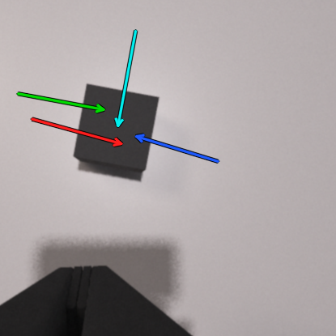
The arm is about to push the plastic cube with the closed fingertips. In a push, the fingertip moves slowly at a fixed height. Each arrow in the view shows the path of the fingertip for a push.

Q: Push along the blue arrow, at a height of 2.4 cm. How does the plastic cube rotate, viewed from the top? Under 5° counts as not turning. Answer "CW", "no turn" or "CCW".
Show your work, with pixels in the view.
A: The push goes from (217, 161) to (136, 136).
In the view, it goes mostly left.
The center of mass is at (116, 131).
The push's line passes through the center of mass.
Pushing left, through the center of mass, slides it with almost no turn.
Answer: no turn
